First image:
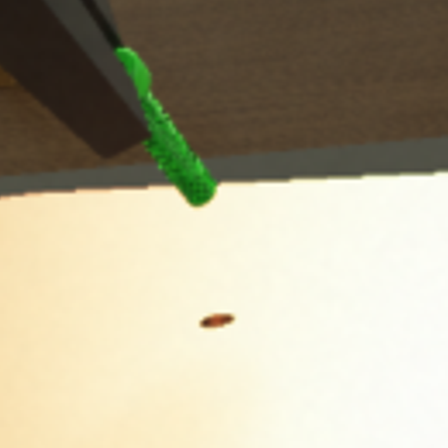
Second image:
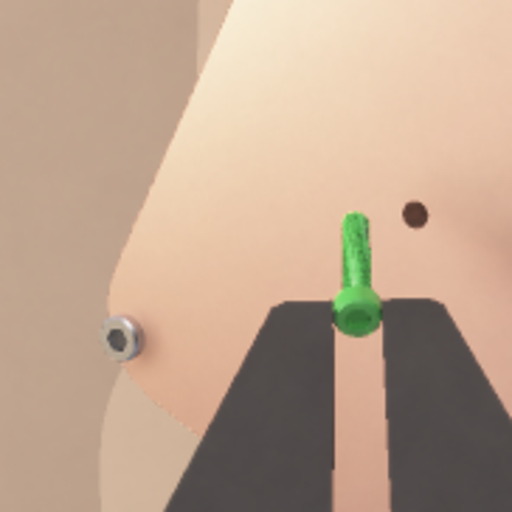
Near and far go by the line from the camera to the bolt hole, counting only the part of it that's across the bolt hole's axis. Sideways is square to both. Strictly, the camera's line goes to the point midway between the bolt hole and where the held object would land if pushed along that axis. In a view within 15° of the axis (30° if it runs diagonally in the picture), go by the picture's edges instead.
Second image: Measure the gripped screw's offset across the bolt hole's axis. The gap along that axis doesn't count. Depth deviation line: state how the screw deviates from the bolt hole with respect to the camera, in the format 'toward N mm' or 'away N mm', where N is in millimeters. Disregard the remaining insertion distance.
away 1 mm

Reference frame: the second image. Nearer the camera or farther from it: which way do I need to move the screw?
Nearer the camera.

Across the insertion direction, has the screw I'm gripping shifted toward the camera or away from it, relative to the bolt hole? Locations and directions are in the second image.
It has shifted away from the camera.

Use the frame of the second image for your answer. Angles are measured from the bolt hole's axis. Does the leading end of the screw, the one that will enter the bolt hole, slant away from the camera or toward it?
away

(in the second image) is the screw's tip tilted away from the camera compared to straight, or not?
yes

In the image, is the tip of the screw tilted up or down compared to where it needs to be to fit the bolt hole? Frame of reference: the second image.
up

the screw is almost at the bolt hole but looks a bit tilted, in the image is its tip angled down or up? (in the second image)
its tip is angled up.

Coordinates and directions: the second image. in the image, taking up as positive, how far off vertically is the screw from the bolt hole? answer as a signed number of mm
+2 mm

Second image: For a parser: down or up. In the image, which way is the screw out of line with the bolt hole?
up

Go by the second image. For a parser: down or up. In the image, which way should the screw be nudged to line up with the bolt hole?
down
